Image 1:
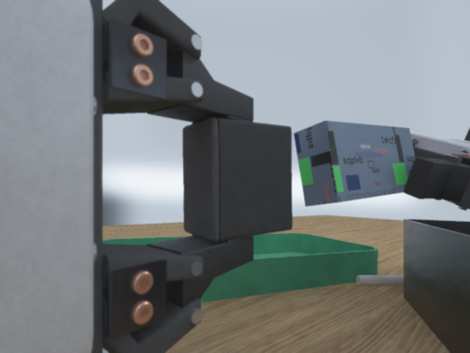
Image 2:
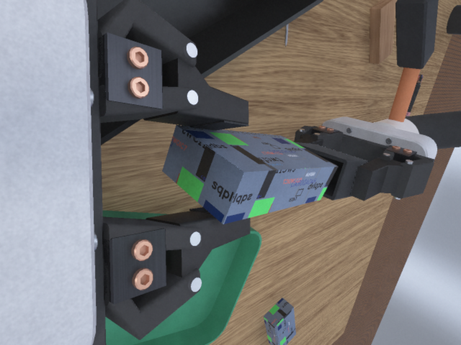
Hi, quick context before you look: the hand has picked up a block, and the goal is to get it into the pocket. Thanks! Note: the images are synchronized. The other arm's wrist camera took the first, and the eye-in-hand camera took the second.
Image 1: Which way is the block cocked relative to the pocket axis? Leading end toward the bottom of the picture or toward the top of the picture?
down

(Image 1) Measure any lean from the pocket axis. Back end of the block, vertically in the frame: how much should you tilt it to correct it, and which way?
2°, down

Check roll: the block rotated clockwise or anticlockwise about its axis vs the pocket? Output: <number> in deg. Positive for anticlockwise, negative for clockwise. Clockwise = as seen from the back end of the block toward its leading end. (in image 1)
-10

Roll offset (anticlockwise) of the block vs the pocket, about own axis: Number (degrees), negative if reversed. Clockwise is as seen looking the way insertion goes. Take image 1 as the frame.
-10

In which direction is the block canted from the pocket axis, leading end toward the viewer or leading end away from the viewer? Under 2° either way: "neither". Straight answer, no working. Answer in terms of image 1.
neither

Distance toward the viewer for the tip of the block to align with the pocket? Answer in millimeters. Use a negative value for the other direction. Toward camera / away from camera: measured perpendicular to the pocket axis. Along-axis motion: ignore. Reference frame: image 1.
-4.2

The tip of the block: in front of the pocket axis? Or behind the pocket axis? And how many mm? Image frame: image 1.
in front, 4.2 mm

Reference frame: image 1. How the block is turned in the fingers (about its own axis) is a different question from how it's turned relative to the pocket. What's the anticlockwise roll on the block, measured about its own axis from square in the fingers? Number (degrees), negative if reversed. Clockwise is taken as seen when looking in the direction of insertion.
-29

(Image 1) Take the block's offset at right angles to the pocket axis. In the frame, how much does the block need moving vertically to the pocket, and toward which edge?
6.0 mm, toward the bottom edge

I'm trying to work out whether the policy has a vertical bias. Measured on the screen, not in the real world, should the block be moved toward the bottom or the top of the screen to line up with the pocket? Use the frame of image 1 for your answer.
Bottom
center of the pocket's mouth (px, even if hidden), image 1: (272, 178)
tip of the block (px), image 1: (314, 165)
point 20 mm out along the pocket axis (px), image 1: (302, 177)
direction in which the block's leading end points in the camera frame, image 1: [-0.81, 0.05, -0.58]
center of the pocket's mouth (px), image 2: (309, 169)
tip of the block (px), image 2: (300, 166)
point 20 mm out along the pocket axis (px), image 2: (293, 169)
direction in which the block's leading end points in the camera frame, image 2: [0.64, -0.05, 0.77]
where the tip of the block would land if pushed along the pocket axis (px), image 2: (319, 166)
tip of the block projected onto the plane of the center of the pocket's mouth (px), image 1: (278, 165)

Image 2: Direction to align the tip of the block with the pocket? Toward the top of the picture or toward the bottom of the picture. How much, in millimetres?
down, 2.0 mm

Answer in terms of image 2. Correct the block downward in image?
Yes
